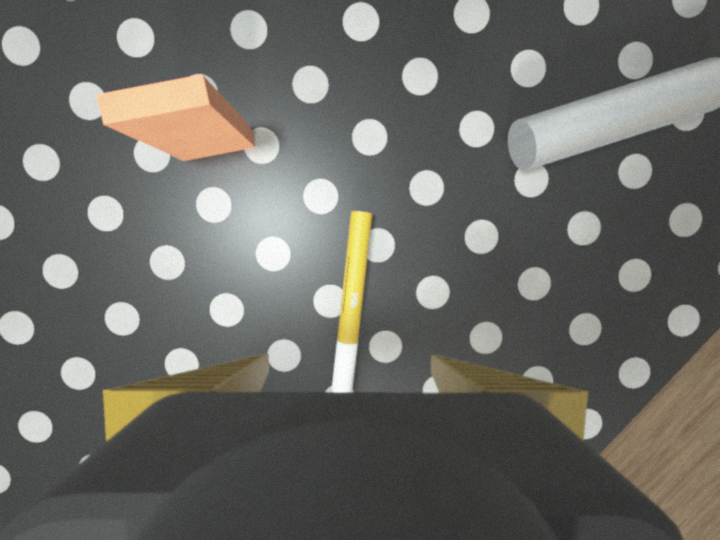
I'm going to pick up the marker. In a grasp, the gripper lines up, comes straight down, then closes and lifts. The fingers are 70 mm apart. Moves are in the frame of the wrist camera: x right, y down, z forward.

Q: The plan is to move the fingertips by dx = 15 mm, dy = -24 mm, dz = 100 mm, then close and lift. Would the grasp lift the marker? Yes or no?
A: No

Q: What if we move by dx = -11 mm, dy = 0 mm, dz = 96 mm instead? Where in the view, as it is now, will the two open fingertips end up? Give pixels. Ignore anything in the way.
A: (291, 324) and (387, 325)

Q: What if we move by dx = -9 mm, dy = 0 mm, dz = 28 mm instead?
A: (266, 347) and (401, 348)

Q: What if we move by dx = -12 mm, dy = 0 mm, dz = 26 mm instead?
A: (259, 348) and (396, 349)

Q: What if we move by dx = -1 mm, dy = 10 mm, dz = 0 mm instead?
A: (266, 386) and (428, 387)

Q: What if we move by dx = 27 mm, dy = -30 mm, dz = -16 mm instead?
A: (327, 295) and (509, 297)

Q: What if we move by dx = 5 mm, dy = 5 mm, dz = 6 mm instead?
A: (283, 369) and (438, 369)

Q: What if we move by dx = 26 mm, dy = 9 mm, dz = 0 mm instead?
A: (329, 383) and (491, 383)

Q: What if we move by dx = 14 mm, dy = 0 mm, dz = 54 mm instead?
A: (318, 336) and (434, 337)
